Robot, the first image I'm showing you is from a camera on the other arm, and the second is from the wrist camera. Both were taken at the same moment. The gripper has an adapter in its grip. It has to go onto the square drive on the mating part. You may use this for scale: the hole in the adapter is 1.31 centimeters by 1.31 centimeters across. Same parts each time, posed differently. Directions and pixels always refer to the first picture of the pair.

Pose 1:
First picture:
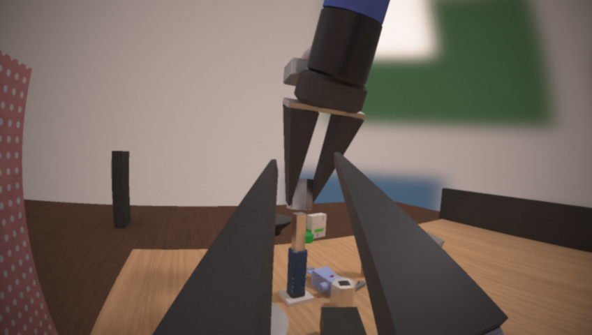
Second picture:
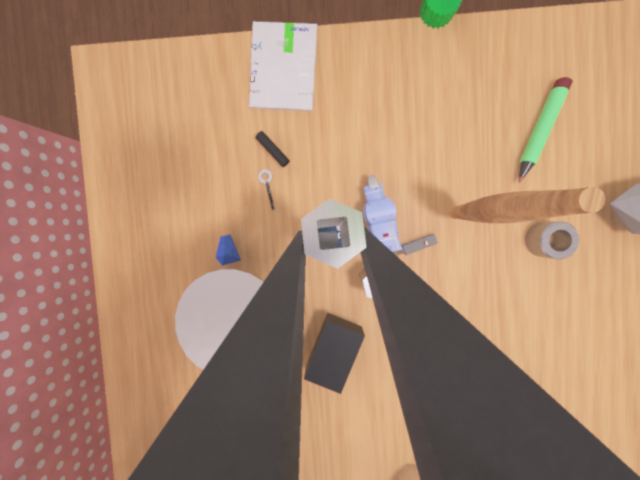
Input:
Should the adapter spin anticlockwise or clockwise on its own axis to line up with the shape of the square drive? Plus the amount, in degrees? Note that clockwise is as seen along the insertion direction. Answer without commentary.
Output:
0 deg
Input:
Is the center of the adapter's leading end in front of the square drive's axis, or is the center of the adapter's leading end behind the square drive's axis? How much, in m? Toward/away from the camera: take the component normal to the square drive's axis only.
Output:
Behind, 0.0038 m
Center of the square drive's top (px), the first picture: (299, 213)

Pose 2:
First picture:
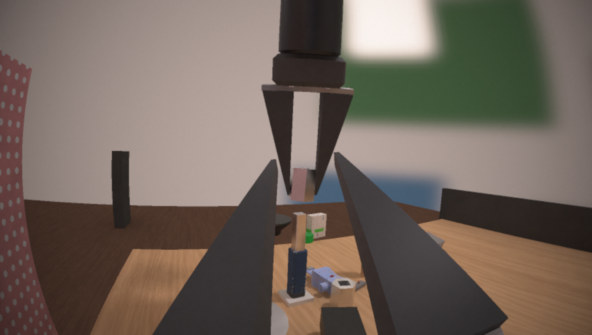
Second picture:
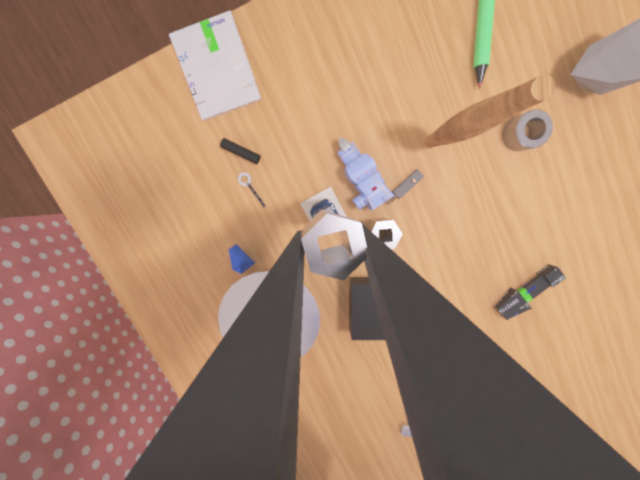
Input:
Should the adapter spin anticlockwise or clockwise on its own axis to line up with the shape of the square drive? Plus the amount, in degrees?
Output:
Anticlockwise, 14 deg
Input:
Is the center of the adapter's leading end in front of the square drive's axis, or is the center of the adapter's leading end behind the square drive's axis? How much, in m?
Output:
In front, 0.0071 m
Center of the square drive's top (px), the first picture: (299, 213)

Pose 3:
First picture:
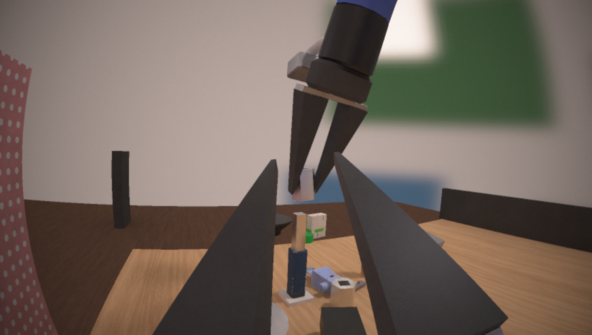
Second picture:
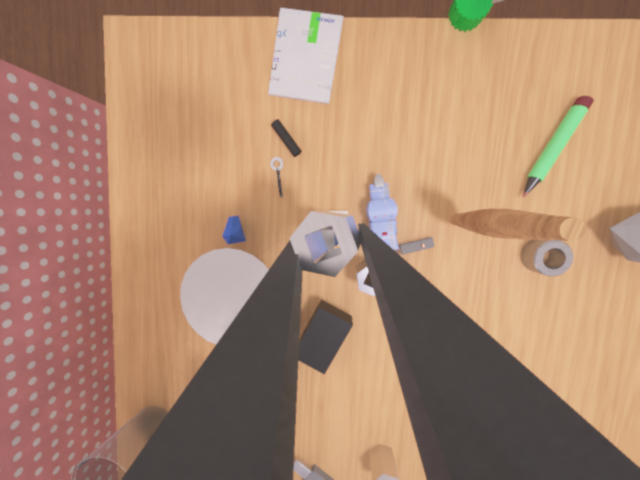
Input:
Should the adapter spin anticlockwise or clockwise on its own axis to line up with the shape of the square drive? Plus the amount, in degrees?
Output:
Clockwise, 21 deg
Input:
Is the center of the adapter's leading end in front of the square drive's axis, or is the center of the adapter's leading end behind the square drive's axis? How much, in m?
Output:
Behind, 0.0071 m
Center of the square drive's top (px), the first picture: (299, 213)

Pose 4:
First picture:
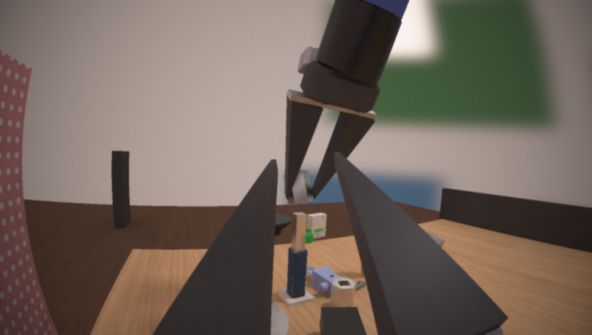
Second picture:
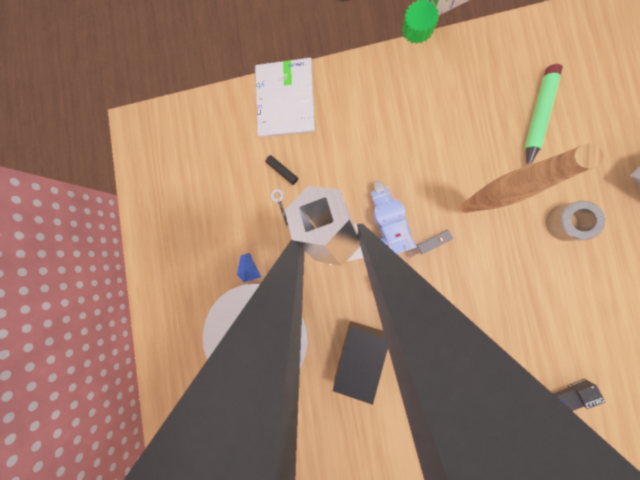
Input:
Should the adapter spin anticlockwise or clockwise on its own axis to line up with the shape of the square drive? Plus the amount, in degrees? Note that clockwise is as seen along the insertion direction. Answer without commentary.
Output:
Clockwise, 5 deg
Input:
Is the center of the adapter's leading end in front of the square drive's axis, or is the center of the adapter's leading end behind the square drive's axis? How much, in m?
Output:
In front, 0.0024 m
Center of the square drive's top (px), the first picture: (299, 213)

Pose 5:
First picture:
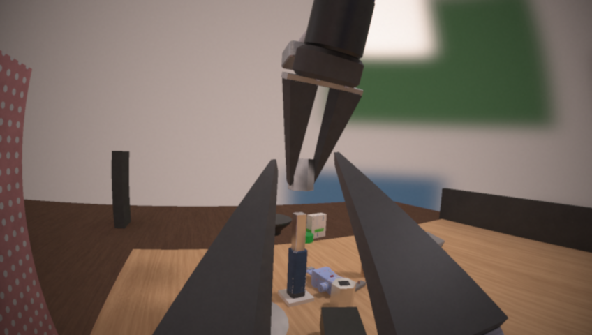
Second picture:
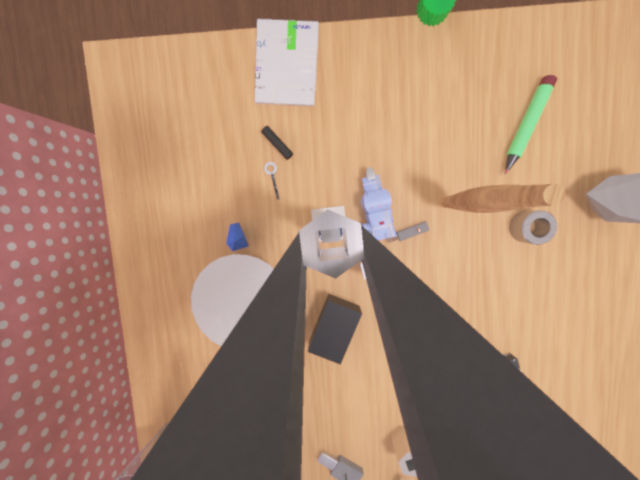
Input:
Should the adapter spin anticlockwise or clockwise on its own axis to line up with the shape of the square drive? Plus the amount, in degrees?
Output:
0 deg
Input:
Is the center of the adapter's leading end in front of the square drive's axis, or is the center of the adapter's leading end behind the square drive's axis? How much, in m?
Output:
0.0000 m
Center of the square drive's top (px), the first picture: (299, 213)
